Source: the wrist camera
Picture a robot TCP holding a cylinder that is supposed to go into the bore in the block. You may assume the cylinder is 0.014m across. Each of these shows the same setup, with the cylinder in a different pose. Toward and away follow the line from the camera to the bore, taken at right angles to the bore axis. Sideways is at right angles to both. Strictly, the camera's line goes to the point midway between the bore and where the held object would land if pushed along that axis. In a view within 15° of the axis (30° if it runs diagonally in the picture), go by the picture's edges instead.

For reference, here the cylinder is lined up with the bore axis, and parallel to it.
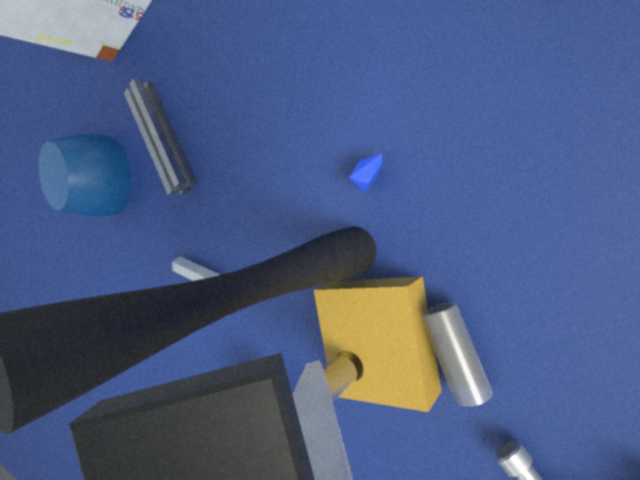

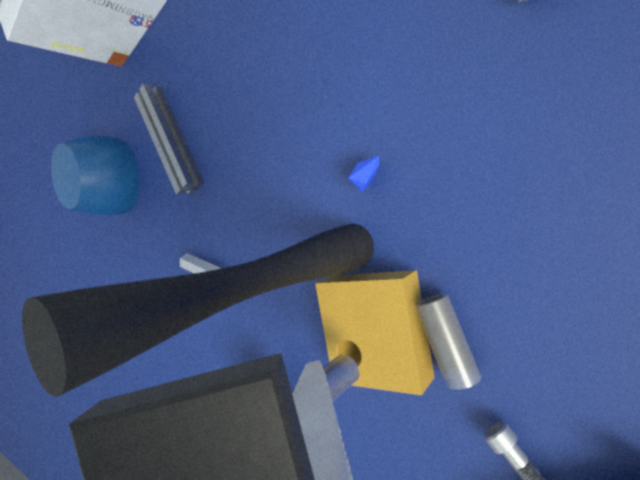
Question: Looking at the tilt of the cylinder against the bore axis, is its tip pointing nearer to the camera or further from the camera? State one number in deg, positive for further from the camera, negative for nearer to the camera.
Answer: -12
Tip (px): (347, 367)

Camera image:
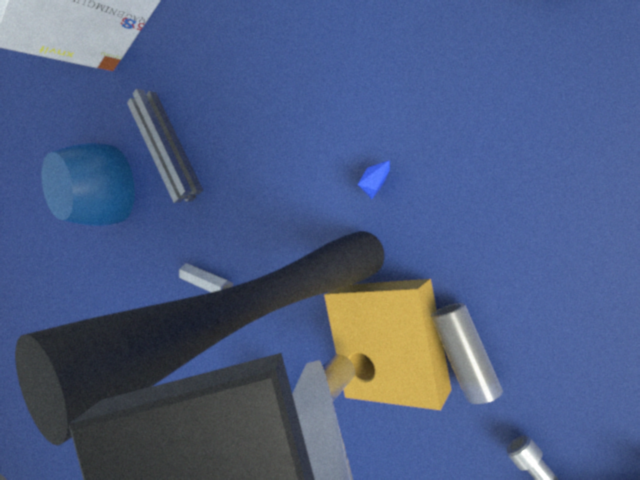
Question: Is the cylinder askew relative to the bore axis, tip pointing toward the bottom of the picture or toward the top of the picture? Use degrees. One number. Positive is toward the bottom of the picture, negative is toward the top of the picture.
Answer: -3
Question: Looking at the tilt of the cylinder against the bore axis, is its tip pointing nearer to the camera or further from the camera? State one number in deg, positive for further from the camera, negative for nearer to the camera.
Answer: 1
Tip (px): (341, 367)

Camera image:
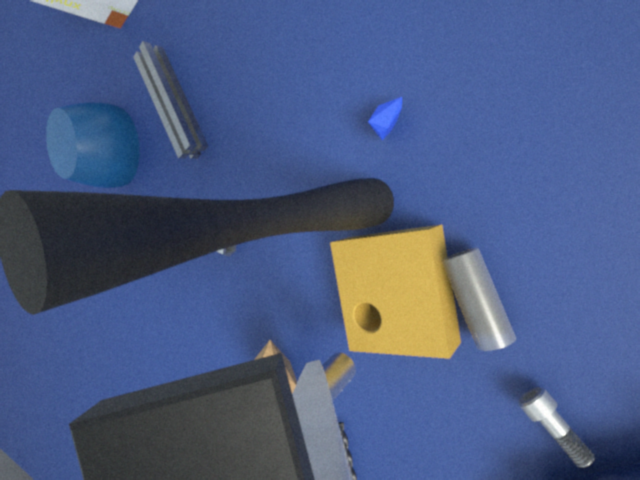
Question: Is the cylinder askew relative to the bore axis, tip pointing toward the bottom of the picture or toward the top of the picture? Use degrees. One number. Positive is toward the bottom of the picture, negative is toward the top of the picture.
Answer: -6
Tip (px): (342, 365)

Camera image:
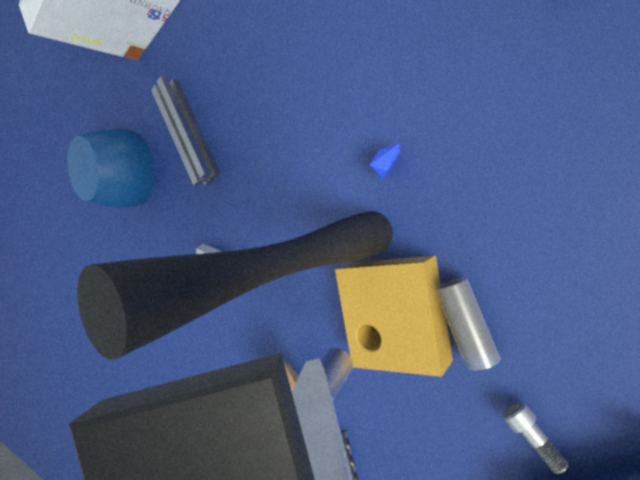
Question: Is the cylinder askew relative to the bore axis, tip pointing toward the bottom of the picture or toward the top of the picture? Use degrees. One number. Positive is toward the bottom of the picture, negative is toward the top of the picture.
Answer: -13
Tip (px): (339, 360)

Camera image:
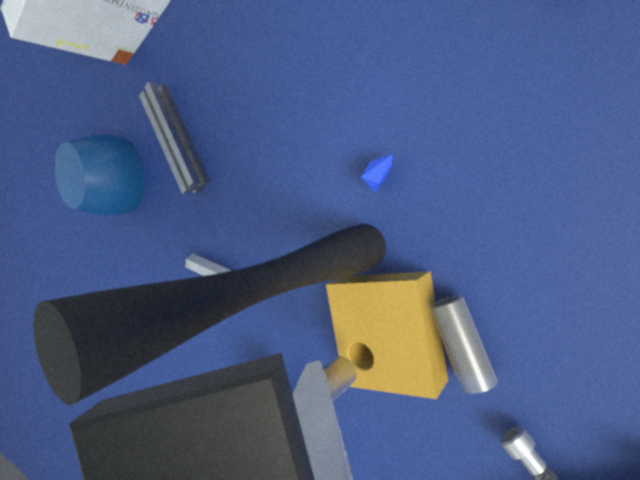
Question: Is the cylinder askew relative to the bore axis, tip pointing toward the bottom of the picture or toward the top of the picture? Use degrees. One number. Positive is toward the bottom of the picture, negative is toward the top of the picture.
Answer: 0
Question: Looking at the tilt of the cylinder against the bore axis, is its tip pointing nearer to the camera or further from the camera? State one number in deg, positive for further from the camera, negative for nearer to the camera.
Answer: 0
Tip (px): (343, 370)
